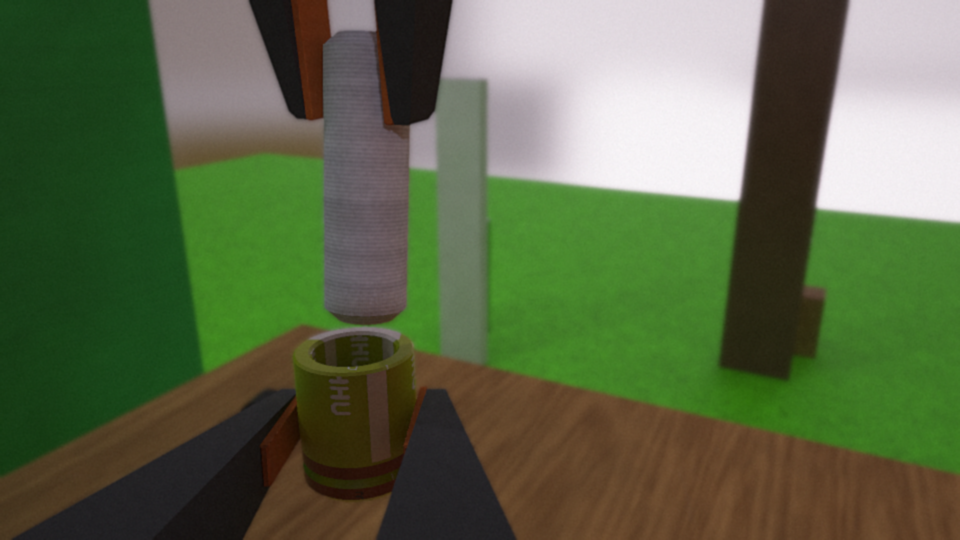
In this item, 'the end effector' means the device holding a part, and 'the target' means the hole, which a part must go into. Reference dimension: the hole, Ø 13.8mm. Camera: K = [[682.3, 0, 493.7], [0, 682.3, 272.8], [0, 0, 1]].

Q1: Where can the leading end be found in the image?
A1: (365,317)
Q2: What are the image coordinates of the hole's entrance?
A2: (354,347)
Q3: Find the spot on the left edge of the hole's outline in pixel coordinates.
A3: (311,351)
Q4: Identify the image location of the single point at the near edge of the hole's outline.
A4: (355,365)
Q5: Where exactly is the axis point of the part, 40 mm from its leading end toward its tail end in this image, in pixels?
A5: (367,62)
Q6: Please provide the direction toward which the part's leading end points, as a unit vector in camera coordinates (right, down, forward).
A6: [-0.04, 0.98, 0.19]
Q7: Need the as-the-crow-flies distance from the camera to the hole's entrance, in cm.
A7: 11.6 cm
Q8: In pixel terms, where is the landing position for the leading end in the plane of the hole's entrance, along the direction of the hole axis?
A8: (367,348)
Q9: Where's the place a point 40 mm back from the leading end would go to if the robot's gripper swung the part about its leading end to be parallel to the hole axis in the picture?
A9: (350,60)
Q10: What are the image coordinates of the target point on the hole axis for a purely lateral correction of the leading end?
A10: (352,317)
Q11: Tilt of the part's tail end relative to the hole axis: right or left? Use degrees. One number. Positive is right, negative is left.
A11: 4
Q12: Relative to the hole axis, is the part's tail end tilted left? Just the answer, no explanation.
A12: no
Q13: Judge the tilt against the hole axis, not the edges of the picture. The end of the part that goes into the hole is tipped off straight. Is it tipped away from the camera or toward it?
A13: toward
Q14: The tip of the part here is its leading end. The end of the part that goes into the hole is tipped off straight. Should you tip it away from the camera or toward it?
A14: away
